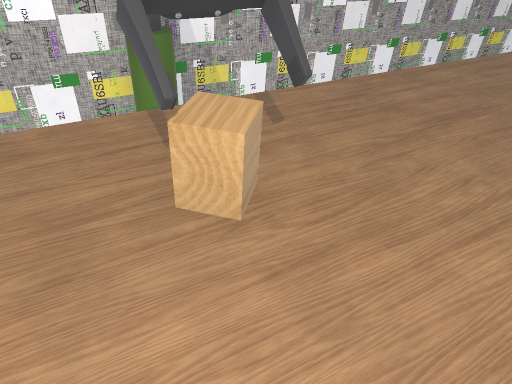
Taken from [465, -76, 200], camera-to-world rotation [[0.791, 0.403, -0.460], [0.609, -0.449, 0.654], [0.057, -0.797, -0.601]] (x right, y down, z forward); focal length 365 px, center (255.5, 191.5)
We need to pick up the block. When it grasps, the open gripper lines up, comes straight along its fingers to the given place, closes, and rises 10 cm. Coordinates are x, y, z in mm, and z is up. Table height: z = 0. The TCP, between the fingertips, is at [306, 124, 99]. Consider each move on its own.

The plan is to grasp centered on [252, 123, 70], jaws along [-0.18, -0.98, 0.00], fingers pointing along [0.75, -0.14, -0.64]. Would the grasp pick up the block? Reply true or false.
false

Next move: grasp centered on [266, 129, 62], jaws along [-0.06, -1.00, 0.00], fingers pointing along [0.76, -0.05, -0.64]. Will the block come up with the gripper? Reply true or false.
false

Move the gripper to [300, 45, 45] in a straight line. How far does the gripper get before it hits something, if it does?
About 40 mm

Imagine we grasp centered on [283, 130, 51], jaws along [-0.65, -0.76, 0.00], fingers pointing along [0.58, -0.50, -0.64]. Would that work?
Yes

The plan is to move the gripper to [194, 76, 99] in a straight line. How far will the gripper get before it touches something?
All the way

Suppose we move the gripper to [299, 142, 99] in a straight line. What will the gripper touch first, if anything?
Nothing

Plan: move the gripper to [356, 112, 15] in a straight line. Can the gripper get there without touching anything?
No
